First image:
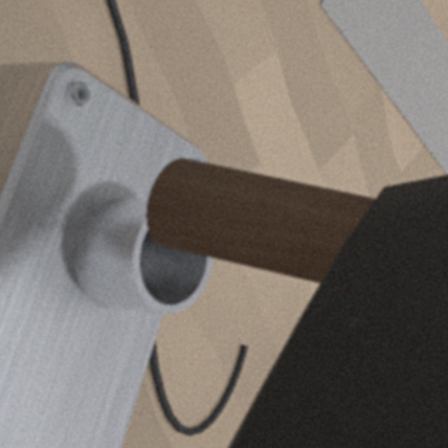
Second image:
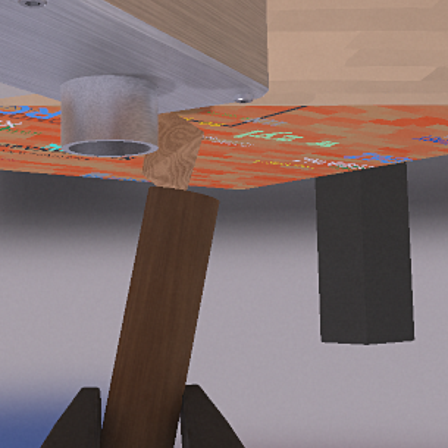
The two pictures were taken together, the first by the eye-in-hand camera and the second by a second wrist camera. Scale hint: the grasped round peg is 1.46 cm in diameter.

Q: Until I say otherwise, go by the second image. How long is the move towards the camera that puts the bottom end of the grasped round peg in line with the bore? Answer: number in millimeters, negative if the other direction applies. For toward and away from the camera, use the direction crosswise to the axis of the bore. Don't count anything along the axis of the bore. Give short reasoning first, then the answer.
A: The second image: leading end at [184, 194], bore at [109, 148]
The first image: leading end at [175, 202], bore at [175, 256]
Let g be the gap along the axis, d the offset away from the second image's camera, and s the offset to the right in the second image
s ≈ 15.0 mm
In the second image it looks 9.3 mm out along the axis: 0.98 g + 0.18 d - 0.01 s = 9.3
In the first image it looks -8.7 mm across the axis (down is positive): -0.65 d - 0.76 s = -8.7
Solving: g = 10.4 mm, d = -4.2 mm
=> -4.2
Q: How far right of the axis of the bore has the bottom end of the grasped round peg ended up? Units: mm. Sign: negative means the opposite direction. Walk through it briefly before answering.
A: Leading end at [184, 194], bore at [109, 148]
Gap along the axis ≈ 10.3 mm
Pushed straight in, it lands at [183, 144]
Its miss has a component of 73.2 px right
Scale that way ≈ 4.89 px/mm
Offset = 73.2 / 4.89 = 15.0 mm
=> 15.0
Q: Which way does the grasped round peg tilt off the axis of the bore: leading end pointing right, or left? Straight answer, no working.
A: right
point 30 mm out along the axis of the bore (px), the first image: [320, 265]
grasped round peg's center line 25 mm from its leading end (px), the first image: [314, 233]
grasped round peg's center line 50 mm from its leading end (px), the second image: [136, 445]
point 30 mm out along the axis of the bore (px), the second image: [111, 294]
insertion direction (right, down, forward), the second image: [-0.02, -0.99, 0.10]
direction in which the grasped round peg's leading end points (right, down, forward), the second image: [0.19, -0.98, 0.10]
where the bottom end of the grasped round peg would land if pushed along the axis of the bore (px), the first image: [126, 200]
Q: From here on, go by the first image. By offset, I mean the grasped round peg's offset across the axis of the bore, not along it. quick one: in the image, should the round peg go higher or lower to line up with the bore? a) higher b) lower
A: b
